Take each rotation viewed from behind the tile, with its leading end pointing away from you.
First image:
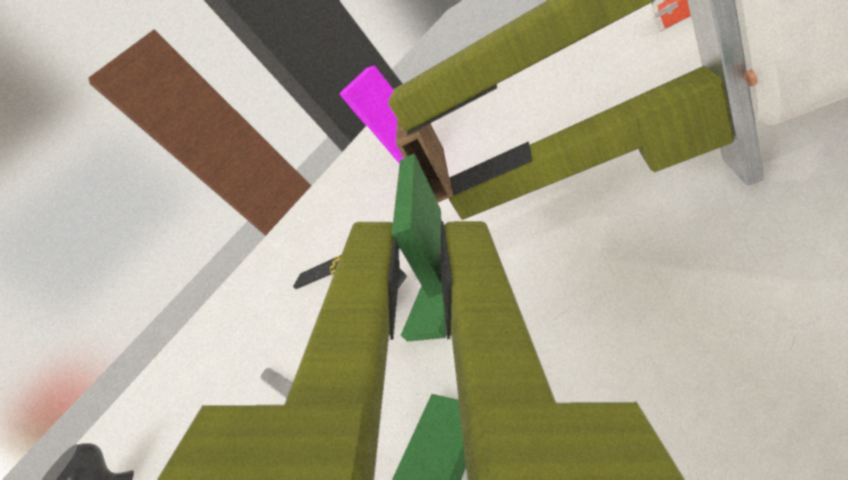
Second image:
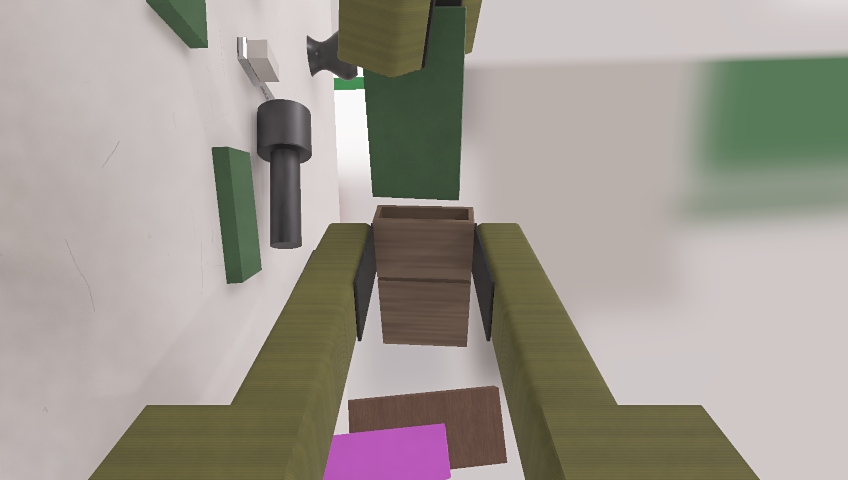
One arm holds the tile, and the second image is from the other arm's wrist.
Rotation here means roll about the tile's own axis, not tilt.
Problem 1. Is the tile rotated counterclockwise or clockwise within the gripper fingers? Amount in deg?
Counterclockwise, 24°
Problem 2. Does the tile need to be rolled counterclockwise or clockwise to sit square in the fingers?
Clockwise
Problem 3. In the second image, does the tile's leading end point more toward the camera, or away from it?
Away
